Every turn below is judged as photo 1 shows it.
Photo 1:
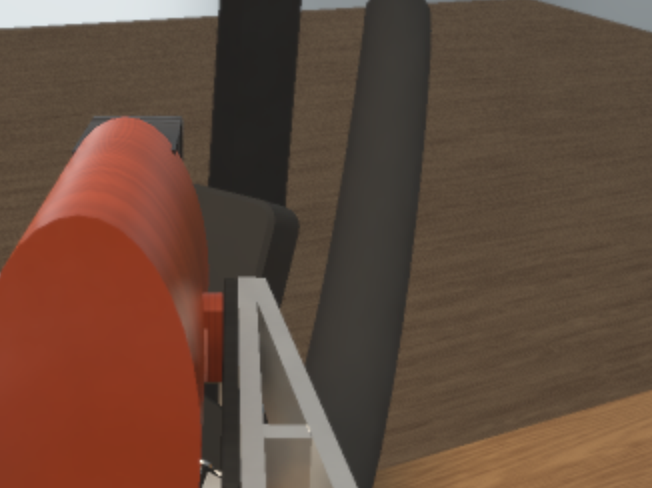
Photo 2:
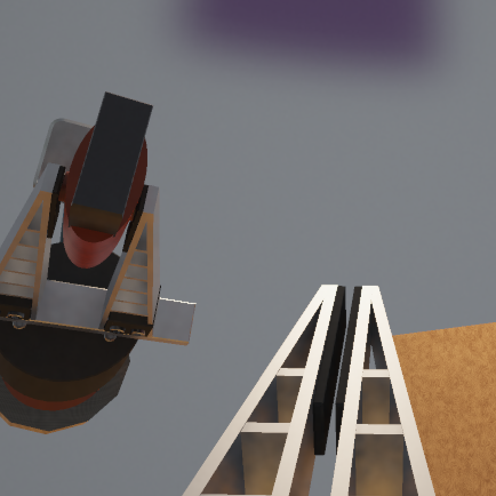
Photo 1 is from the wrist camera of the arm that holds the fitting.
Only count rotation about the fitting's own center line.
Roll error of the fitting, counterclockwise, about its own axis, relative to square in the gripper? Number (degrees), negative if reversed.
2
